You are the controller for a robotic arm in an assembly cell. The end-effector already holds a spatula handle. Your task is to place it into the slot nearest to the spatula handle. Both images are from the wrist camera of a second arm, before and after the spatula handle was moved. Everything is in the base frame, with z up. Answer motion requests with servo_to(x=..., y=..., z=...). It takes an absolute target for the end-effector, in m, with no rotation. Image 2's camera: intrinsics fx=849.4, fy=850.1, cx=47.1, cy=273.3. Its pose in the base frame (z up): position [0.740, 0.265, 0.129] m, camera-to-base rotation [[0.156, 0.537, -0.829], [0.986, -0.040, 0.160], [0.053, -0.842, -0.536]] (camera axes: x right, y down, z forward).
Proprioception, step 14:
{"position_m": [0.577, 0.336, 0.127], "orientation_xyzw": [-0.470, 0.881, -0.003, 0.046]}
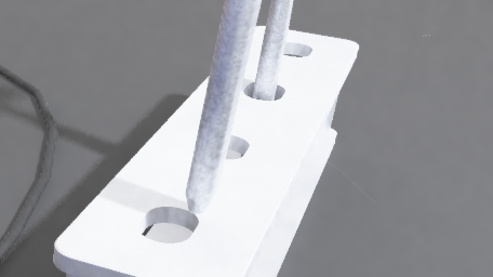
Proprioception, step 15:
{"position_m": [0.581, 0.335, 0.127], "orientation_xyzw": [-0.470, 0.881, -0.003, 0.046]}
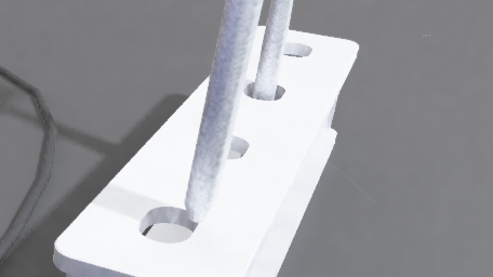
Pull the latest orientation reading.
[-0.470, 0.881, -0.003, 0.046]
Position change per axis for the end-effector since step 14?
[0.004, -0.001, 0.000]
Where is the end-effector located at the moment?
[0.581, 0.335, 0.127]
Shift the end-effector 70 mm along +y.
servo_to(x=0.581, y=0.405, z=0.127)
